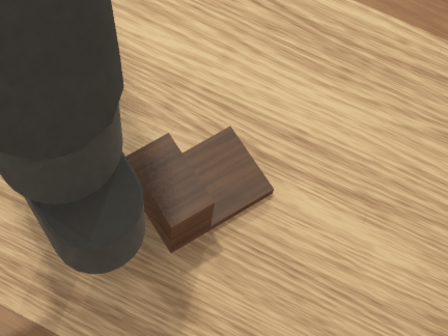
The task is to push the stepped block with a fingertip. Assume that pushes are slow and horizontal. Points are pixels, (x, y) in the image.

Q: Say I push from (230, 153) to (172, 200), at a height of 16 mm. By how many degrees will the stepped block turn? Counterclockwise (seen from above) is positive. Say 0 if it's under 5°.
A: 0
